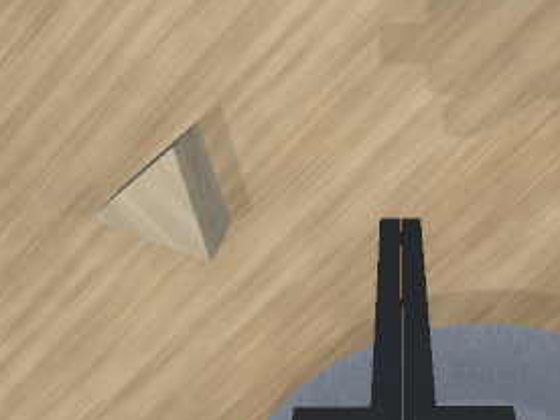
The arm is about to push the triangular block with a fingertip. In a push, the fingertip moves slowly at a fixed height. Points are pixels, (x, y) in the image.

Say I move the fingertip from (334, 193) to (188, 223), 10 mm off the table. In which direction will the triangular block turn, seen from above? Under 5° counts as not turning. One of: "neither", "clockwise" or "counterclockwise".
clockwise
